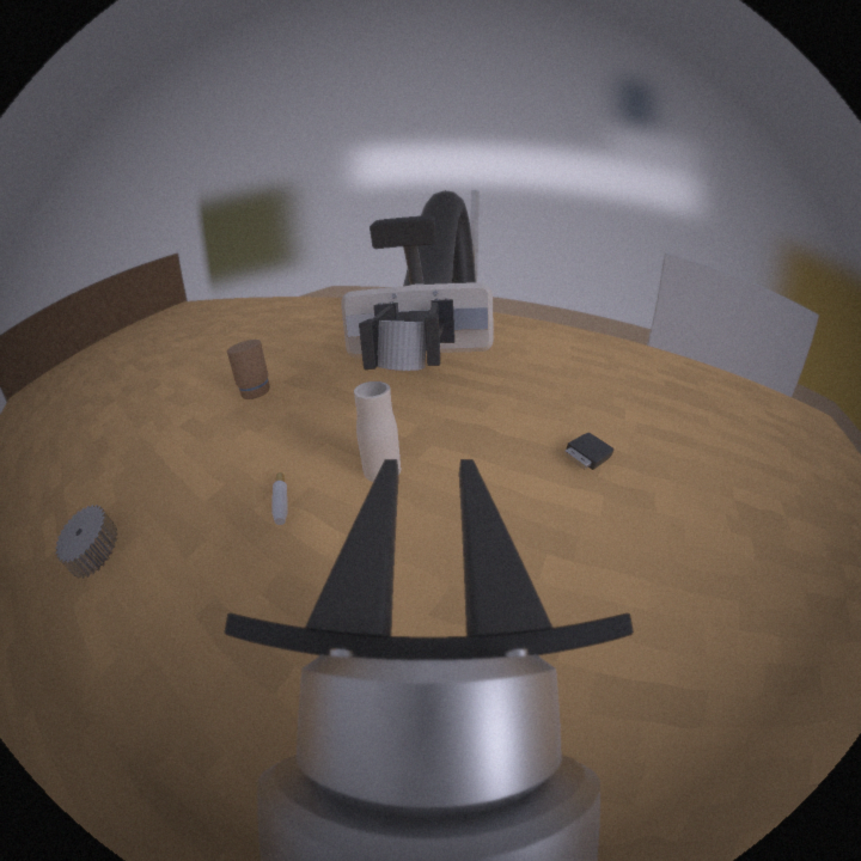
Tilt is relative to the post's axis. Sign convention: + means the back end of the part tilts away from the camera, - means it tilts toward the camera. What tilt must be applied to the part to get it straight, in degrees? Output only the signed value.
-14.8
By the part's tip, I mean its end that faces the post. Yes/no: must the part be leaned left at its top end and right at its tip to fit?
yes
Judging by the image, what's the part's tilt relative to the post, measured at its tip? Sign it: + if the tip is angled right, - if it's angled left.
-7.1°
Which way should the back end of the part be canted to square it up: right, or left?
It should be canted left.
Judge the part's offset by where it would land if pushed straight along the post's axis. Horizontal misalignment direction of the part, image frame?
right
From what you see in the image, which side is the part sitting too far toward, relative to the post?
The right
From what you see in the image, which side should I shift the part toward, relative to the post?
The left
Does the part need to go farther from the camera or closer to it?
Closer to the camera, by 5 mm.
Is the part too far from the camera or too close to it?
Too far from the camera, by 5 mm.
